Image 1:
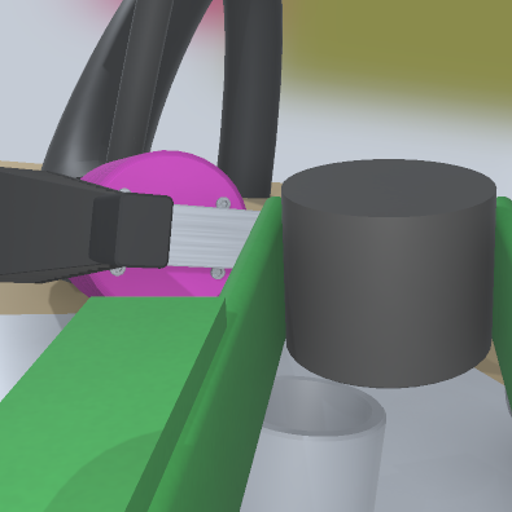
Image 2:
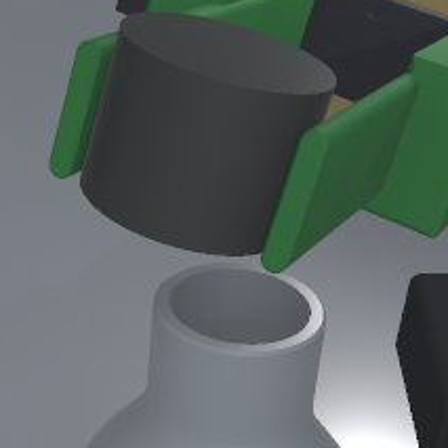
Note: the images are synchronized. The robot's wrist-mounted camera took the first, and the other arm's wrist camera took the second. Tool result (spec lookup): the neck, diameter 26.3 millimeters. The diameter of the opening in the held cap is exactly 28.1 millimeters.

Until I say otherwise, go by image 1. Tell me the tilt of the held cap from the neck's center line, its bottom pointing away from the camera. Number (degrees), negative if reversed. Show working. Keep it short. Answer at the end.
If it were straight, the held cap would be seen about 74° from end-on
It's seen about 64° from end-on
Its top leans 74 - 64 = 10° towards the camera, so its bottom points away from the camera
Answer: 10
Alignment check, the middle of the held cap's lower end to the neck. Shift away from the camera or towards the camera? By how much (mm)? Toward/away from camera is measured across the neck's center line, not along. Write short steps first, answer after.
Image 1: bottom at (388, 338), neck at (305, 403)
Image 2: bottom at (181, 206), neck at (239, 304)
Let g be the gap along the axis, d the offset away from image 1's camera, and s the offset to the right in image 1
s ≈ 11.7 mm
In image 1 it looks 11.2 mm out along the axis: 0.93 g + 0.36 d - 0.02 s = 11.2
In image 2 it looks 13.8 mm out along the axis: 0.85 g - 0.49 d + 0.19 s = 13.8
Solving: g = 12.8 mm, d = -1.4 mm
Answer: Away, 1.4 mm
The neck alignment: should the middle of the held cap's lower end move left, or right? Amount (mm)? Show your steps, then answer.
Bottom at (388, 338), neck at (305, 403)
Gap along the axis ≈ 12.8 mm
Pushed straight on, it lands at (378, 416)
Its miss has a component of 73.4 px right
Scale that way ≈ 6.28 px/mm
Offset = 73.4 / 6.28 = 11.7 mm
Answer: Left, 11.7 mm
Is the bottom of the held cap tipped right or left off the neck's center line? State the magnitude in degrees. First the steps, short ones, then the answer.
Bottom at (388, 338)
20 mm back along its center line: (388, 217)
If it were straight, that would be at (405, 213)
The difference has a component of 16.9 px left
At about 6.51 px/mm, that's 16.9 / 6.51 = 2.6 mm
Its top leans asin(2.6 / 20) = 7° that way, so its bottom points right
Answer: Right, 7°
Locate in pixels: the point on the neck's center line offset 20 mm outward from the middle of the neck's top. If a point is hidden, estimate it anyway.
(321, 281)
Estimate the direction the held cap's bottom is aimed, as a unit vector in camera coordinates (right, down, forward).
[0.00, 0.97, 0.25]
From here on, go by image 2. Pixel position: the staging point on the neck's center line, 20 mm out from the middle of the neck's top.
(253, 188)
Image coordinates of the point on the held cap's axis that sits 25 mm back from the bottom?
(228, 51)
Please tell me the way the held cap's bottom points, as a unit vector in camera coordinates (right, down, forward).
[-0.23, 0.88, 0.43]
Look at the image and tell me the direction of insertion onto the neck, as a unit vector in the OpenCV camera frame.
[-0.03, 0.86, 0.51]
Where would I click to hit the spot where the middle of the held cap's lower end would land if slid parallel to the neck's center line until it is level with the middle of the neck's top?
(175, 278)
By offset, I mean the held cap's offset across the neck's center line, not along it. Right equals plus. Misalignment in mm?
-10.2 mm
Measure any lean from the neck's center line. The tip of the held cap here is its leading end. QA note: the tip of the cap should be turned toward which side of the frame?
Right
